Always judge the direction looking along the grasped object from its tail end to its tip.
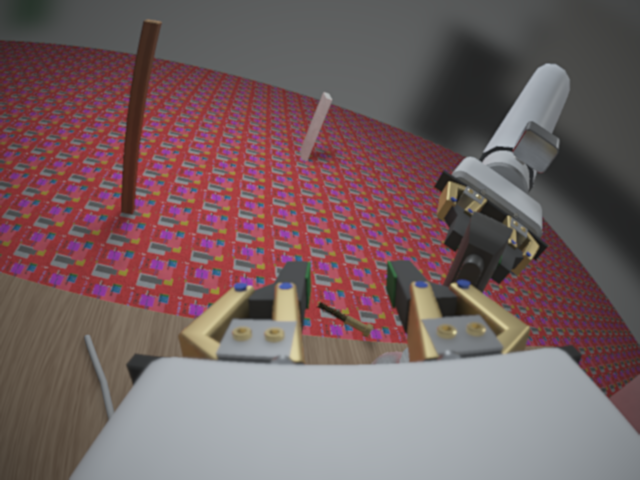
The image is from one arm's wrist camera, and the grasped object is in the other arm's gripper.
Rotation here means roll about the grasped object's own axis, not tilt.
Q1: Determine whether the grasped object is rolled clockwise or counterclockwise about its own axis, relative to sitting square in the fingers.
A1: Clockwise
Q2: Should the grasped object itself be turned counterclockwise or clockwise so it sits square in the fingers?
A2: Counterclockwise
